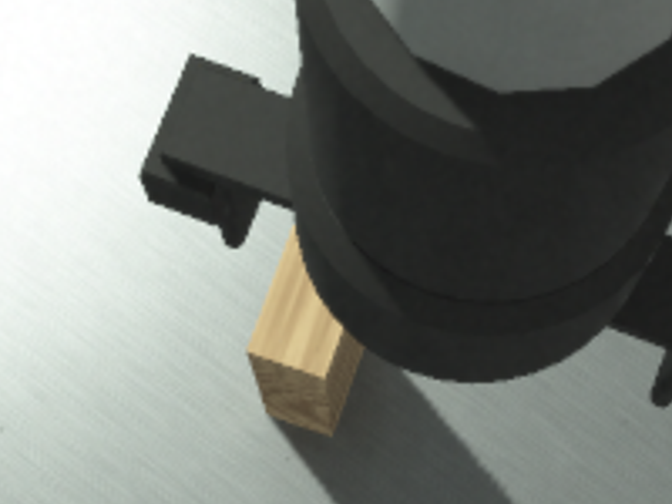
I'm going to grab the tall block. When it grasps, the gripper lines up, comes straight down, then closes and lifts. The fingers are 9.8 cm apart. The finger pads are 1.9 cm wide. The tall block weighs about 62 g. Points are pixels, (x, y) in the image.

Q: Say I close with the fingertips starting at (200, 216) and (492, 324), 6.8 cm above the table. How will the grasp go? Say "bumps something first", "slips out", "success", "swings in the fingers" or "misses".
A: success
